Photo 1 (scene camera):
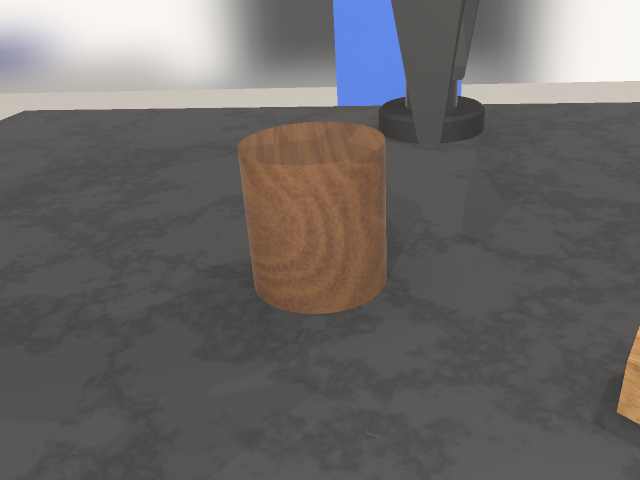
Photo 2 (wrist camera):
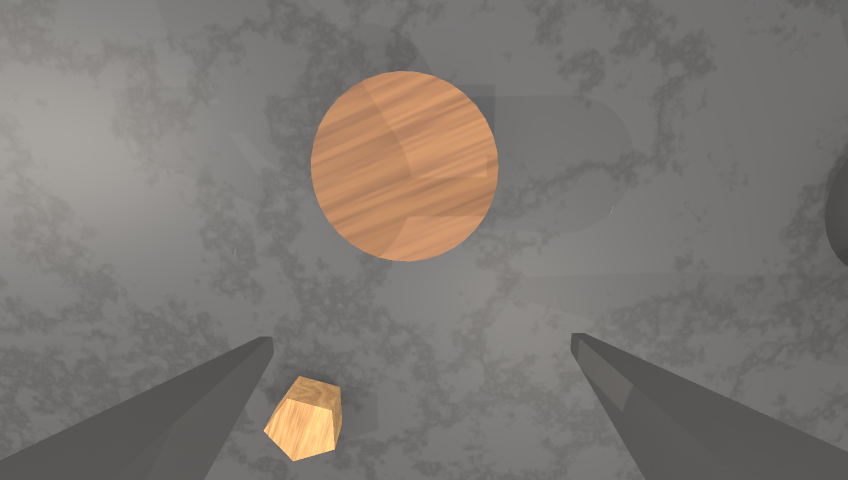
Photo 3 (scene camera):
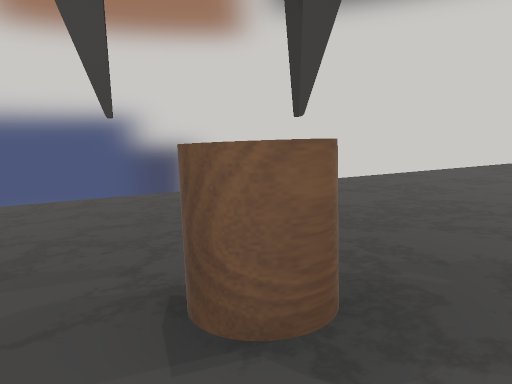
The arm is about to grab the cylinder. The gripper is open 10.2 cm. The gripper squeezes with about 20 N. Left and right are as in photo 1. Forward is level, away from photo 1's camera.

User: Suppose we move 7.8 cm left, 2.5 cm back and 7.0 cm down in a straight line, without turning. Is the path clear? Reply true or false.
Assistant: false
